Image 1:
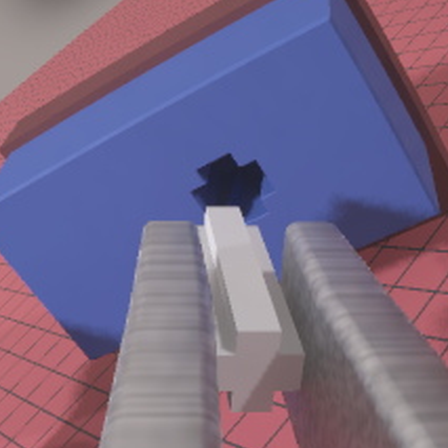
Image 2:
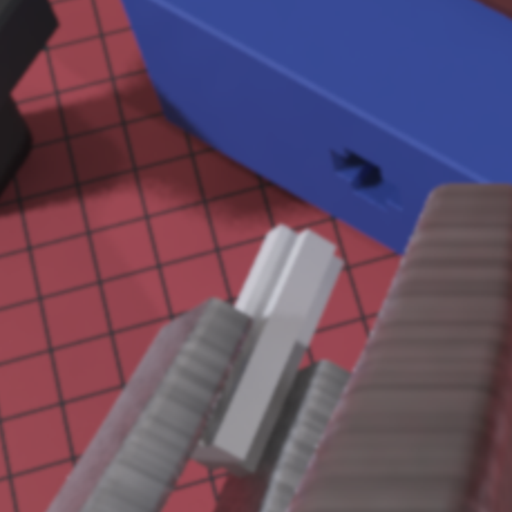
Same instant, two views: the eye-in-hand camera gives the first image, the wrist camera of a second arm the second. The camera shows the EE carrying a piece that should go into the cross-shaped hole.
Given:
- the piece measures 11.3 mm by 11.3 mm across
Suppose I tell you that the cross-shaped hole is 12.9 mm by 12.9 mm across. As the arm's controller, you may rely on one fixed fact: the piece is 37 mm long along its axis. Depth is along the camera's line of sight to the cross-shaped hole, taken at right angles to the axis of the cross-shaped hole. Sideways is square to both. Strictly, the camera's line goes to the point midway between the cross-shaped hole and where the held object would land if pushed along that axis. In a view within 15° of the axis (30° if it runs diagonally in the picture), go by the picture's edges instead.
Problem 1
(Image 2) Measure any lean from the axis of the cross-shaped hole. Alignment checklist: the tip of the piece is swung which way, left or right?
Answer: left
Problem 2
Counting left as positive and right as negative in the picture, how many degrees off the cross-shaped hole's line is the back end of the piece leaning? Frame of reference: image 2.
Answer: -14°
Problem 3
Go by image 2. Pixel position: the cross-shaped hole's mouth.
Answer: (366, 179)
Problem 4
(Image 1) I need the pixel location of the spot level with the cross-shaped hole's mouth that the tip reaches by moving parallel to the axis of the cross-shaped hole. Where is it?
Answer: (230, 193)
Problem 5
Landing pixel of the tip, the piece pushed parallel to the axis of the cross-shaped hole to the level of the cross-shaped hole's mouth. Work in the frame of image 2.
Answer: (362, 178)
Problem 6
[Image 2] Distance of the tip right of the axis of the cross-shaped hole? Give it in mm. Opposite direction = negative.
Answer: -1
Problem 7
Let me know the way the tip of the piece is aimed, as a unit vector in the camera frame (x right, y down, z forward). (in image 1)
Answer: [0.00, -0.49, 0.87]
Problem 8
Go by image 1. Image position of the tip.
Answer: (220, 241)
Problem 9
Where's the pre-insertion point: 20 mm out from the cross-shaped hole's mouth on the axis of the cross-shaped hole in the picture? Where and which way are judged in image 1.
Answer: (220, 256)
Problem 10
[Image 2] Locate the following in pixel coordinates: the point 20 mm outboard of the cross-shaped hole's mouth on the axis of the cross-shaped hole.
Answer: (290, 273)
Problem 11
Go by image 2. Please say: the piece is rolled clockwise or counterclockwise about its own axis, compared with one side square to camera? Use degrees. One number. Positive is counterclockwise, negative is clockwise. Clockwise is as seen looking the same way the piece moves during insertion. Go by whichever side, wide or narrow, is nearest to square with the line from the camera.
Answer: -16
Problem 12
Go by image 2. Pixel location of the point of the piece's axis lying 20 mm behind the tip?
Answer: (257, 358)
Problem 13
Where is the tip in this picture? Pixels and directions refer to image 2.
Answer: (306, 247)
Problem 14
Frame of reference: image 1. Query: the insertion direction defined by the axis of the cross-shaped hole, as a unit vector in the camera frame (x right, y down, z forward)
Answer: [0.21, -0.60, 0.77]
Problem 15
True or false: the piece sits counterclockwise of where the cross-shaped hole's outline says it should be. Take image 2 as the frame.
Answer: False.
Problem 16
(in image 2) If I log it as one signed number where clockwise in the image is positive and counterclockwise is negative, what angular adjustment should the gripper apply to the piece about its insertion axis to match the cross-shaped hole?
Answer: -35°
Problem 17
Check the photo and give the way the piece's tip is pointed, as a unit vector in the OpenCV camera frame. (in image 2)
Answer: [0.30, -0.86, 0.42]
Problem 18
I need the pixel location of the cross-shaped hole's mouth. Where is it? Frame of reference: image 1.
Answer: (233, 191)
